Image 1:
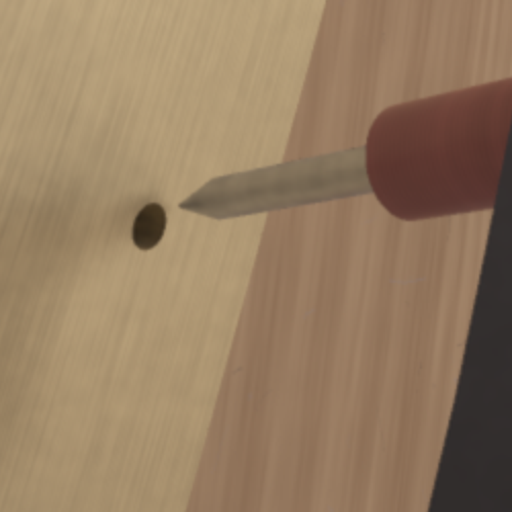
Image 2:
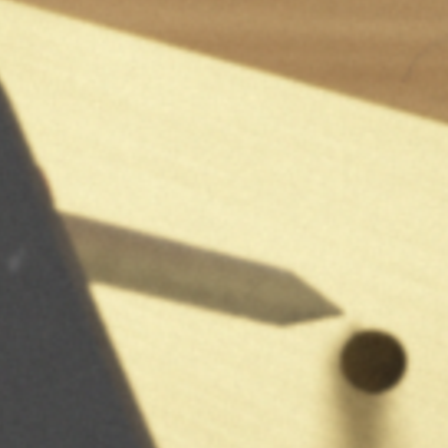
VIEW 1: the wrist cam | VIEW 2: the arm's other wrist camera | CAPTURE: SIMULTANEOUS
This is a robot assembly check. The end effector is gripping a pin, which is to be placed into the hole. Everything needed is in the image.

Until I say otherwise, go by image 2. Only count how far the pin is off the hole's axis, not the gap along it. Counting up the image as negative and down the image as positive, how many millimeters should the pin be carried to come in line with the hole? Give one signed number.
+2.7 mm
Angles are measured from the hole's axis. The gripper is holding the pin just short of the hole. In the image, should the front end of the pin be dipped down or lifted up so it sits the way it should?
down
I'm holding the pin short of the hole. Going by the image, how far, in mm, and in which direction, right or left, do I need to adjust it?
0.6 mm, right
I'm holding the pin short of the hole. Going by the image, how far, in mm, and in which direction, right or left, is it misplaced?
0.6 mm, left
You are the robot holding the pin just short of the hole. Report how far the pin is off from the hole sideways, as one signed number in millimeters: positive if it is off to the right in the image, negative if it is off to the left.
-0.6 mm
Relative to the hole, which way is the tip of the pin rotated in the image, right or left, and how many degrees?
Right, 19.7 degrees
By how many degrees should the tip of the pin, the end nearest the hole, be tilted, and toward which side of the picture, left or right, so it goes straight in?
19.7° to the left
